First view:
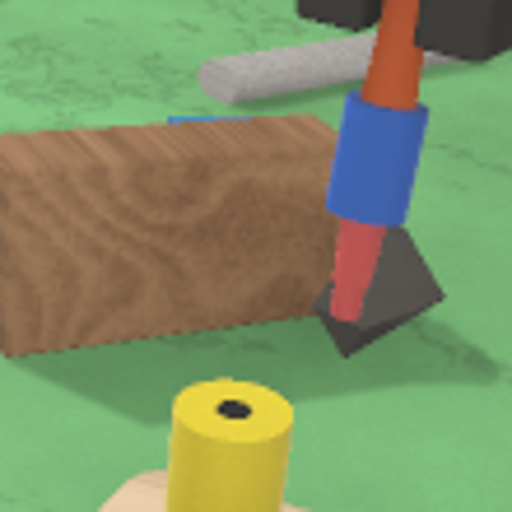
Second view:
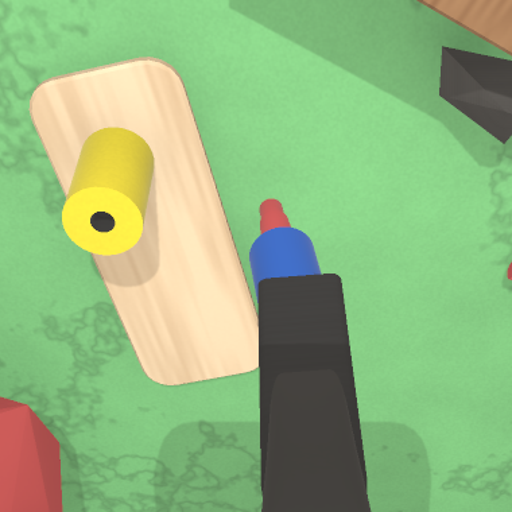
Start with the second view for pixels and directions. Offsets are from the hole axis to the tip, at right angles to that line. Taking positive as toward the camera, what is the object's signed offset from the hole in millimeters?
+8 mm
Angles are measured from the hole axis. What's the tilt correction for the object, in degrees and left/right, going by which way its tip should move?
7° right
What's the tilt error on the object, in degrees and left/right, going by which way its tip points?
7° left
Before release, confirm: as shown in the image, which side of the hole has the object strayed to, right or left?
Right
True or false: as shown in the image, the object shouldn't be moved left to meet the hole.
False
